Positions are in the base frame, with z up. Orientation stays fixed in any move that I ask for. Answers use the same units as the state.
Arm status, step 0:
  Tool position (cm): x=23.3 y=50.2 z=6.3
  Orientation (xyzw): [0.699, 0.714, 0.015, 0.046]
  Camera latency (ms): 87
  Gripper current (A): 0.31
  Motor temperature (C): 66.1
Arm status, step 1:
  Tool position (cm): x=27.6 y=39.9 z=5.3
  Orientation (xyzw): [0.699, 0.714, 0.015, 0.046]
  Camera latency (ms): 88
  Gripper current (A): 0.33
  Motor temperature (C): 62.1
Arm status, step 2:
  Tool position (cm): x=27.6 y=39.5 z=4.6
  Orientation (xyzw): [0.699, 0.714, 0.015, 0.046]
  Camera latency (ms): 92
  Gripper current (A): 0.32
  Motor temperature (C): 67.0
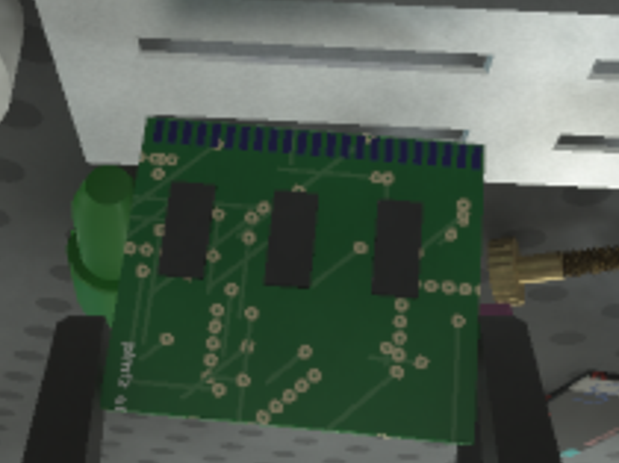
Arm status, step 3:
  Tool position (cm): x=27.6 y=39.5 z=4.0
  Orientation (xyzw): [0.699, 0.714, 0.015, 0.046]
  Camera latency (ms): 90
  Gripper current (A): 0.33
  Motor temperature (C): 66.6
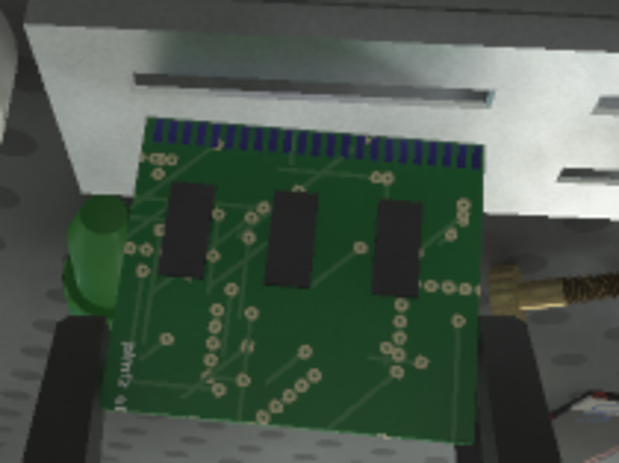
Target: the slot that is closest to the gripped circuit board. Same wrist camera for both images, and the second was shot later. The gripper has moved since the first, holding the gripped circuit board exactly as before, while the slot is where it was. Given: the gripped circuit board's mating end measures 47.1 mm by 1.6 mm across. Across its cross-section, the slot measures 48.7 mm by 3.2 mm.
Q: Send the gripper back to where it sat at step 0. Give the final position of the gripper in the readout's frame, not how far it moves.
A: x=23.3 y=50.2 z=6.3

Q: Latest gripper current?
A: 0.33 A
